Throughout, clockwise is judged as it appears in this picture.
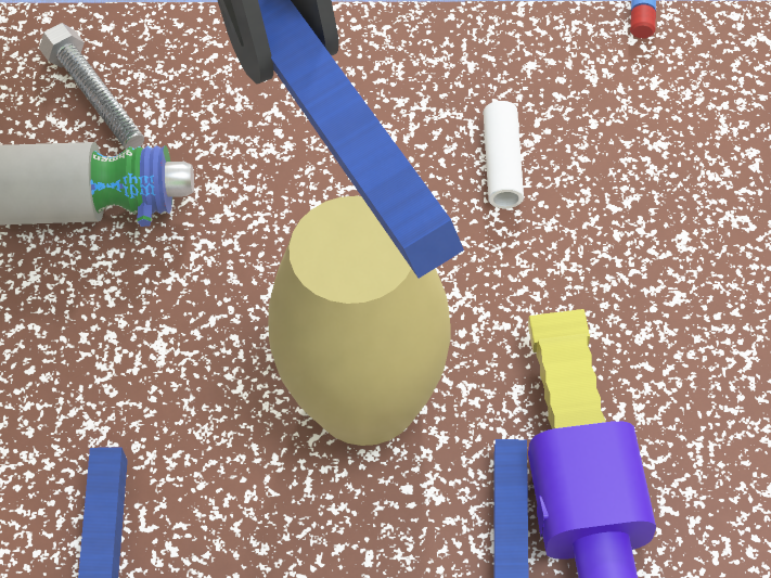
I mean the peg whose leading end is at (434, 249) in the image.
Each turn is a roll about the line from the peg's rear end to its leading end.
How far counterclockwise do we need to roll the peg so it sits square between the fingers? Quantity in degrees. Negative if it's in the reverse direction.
-13.8

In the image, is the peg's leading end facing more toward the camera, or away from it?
Toward
